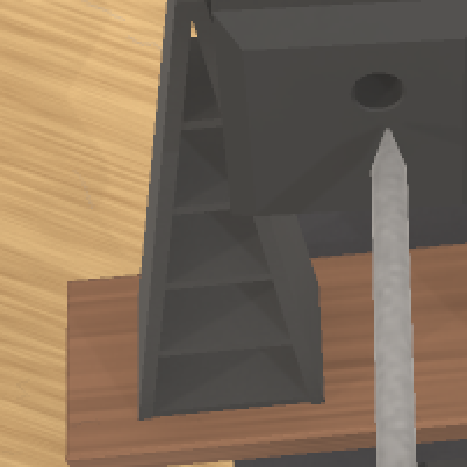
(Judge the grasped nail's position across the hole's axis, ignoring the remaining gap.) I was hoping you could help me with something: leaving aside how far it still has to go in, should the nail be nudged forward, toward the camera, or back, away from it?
forward

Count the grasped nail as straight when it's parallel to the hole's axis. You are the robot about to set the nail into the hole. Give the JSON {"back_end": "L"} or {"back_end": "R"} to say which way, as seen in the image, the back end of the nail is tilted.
{"back_end": "L"}

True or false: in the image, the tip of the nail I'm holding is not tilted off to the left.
True

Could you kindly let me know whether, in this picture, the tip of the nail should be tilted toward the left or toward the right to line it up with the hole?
The tip should be tilted toward the left.
